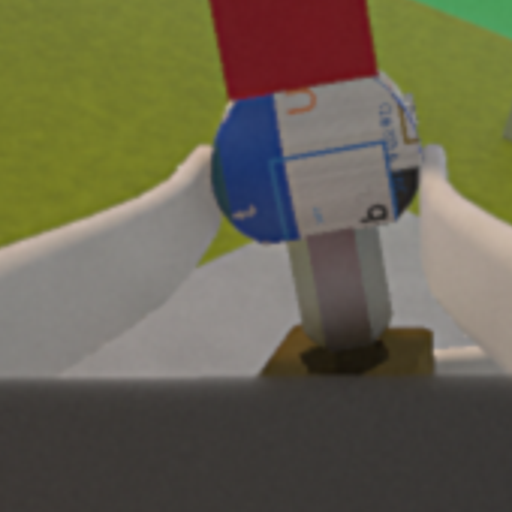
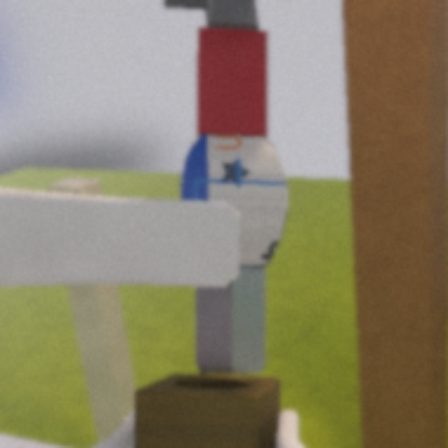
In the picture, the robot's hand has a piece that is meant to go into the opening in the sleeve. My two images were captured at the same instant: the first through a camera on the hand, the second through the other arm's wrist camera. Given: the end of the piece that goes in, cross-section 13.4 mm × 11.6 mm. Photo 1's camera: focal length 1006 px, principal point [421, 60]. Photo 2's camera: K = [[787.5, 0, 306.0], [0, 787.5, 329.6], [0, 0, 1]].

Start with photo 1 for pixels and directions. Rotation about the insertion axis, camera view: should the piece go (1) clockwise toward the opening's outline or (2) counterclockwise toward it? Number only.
1

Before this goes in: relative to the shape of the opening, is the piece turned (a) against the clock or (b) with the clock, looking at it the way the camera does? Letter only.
a

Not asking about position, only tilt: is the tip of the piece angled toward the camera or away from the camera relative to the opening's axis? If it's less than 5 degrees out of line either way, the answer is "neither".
neither

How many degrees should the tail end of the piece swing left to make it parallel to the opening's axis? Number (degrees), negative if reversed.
-5

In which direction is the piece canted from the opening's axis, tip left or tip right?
right

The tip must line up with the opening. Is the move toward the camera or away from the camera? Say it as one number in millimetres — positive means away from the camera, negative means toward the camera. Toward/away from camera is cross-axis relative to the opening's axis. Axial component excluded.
-3

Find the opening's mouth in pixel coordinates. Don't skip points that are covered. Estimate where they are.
[345, 355]

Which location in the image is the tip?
[349, 332]

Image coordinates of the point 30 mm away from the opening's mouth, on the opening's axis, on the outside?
[330, 155]

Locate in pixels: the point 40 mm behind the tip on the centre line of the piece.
[303, 70]

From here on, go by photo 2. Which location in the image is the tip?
[229, 372]

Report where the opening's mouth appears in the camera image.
[212, 383]

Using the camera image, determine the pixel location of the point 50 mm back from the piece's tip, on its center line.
[229, 84]

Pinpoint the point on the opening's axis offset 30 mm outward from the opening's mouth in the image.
[214, 209]

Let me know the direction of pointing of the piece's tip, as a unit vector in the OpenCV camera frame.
[0.00, 1.00, -0.01]

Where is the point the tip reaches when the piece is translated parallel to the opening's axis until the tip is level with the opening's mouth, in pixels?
[229, 384]

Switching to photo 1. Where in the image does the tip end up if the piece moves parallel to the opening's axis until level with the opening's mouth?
[350, 345]

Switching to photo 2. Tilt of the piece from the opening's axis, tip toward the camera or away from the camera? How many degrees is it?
toward, 5 degrees
